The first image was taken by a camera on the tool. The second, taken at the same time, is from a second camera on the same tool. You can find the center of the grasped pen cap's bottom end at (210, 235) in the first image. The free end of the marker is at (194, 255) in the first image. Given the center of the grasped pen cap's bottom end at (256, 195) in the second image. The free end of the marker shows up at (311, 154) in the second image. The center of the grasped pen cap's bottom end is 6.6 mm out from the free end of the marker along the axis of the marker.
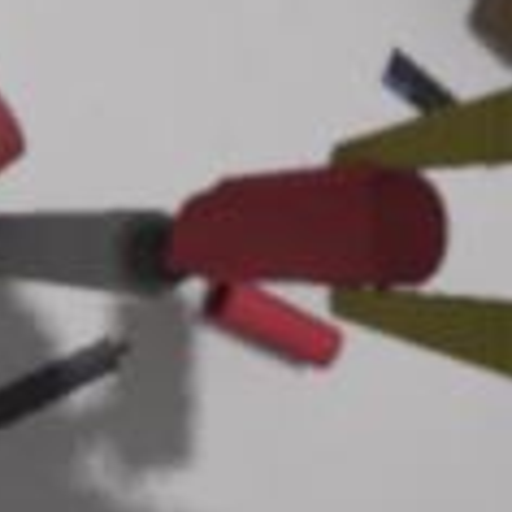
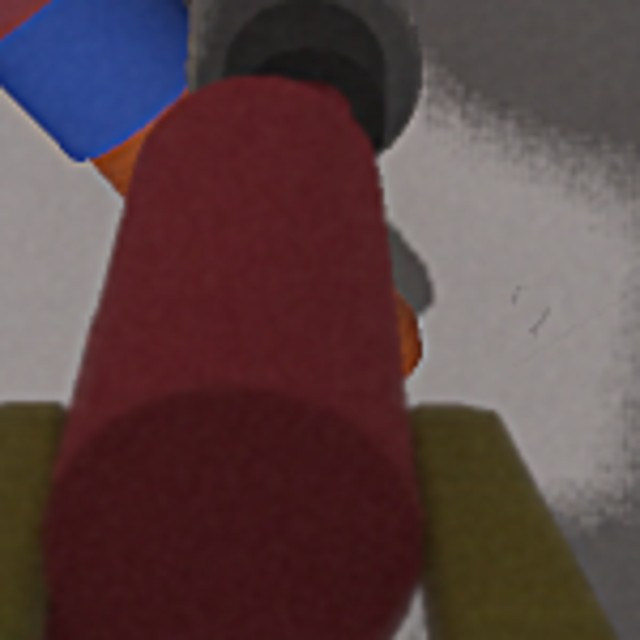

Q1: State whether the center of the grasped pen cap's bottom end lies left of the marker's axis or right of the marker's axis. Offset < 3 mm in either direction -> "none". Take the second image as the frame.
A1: left
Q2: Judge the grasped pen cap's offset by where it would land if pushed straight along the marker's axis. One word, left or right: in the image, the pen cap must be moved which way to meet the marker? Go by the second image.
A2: right
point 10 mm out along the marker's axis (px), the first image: (220, 257)
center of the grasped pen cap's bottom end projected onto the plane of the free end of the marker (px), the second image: (255, 159)
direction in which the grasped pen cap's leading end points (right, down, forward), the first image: [-0.66, 0.03, 0.75]
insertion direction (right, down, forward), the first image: [-0.60, 0.00, 0.80]
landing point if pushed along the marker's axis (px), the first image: (192, 235)
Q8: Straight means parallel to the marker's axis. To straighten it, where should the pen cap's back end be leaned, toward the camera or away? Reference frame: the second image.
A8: It should be leaned away from the camera.
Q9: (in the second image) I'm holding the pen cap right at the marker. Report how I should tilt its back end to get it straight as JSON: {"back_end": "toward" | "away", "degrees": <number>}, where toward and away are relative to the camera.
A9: {"back_end": "away", "degrees": 4}
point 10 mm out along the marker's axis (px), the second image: (315, 210)
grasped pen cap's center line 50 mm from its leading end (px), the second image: (231, 544)
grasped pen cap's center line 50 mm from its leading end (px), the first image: (404, 229)
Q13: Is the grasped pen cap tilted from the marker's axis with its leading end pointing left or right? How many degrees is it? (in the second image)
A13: right, 1°
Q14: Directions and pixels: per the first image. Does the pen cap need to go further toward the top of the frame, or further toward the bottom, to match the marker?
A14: Further toward the bottom
